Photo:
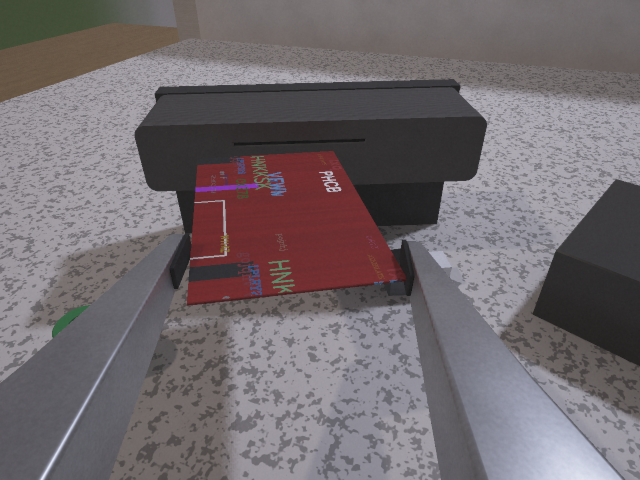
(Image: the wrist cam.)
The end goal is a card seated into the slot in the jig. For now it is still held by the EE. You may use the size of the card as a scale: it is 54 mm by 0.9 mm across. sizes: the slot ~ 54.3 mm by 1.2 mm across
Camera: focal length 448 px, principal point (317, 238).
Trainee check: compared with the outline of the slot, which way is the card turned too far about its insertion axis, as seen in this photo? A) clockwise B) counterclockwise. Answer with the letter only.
A
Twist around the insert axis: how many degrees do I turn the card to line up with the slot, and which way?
2°, counterclockwise
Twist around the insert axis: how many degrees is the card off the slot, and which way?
2°, clockwise
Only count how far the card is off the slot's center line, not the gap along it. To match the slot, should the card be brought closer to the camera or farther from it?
Closer
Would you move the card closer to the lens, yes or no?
Yes
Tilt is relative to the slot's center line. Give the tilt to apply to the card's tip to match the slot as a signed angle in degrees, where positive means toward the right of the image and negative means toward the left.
+8°
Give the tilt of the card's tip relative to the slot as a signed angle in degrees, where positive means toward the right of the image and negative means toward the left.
-8°
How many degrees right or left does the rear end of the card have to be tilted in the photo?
8° left.
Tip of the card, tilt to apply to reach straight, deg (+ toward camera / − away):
2°
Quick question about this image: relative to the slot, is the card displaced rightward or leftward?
It's displaced leftward.
